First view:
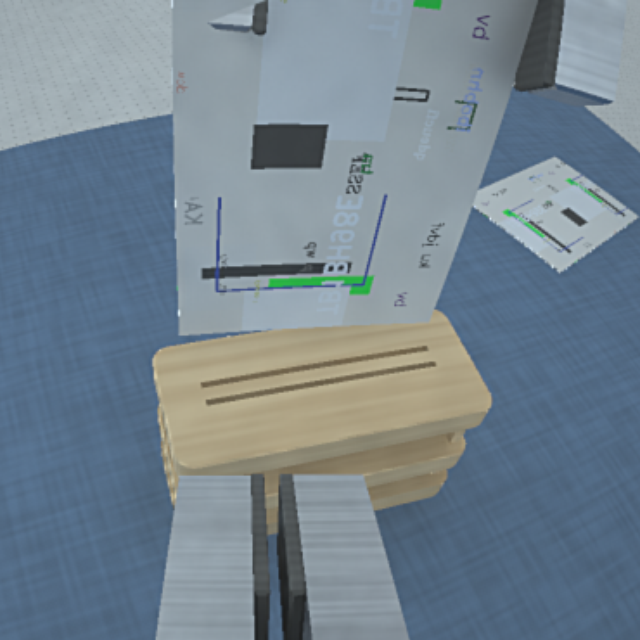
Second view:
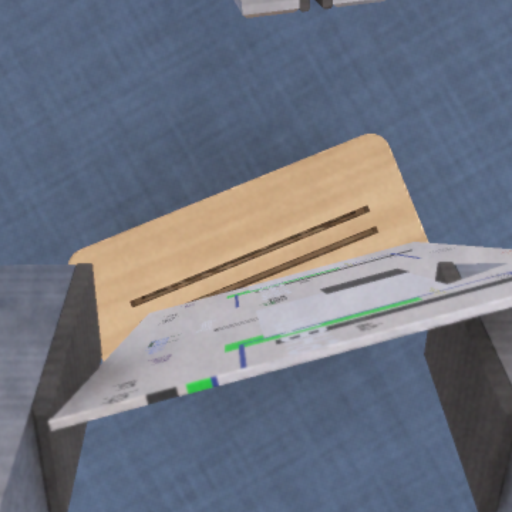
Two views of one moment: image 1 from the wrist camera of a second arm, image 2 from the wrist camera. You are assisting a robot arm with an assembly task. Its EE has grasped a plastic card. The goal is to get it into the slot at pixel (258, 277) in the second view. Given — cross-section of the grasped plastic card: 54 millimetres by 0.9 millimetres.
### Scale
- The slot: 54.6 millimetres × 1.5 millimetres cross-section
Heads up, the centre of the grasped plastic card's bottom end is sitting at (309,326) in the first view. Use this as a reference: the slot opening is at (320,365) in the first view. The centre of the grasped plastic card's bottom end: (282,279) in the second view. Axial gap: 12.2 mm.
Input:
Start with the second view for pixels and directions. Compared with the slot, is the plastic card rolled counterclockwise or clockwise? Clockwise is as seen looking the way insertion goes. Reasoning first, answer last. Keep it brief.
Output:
Across its tip, its midline runs from (156,313) to (407,245)
Matched to the slot, that would run from (161,328) to (402,230)
So it's rolled about 7° clockwise
=> Clockwise
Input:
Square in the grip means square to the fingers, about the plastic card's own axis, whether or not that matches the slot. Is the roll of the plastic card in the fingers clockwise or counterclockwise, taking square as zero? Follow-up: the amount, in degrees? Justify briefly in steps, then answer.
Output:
Across its tip, its midline runs from (156,313) to (407,245)
Square in the fingers, that would run from (152,279) to (412,279)
So it's rolled about 15° counterclockwise
=> Counterclockwise, 15°
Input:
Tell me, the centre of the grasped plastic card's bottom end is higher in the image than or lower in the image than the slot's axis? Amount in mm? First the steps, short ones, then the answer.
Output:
Tip at (282,279), slot at (258,277)
Gap along the axis ≈ 12.2 mm
Pushed straight in, it lands at (278,275)
Its miss has a component of 1.7 px up in the image
Scale that way ≈ 4.71 px/mm
Offset = 1.7 / 4.71 = 0.4 mm
=> Higher, 0.4 mm
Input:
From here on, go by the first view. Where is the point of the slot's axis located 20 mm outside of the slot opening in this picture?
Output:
(335,301)
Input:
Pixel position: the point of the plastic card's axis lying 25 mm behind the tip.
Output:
(326,233)
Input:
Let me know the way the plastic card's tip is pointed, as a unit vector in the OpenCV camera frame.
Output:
[-0.05, 0.55, 0.84]
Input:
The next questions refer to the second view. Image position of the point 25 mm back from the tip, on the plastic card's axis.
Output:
(292,289)
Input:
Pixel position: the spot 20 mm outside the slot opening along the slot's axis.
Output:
(262,284)
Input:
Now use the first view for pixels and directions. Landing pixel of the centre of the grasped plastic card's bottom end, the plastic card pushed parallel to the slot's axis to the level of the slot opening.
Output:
(302,363)
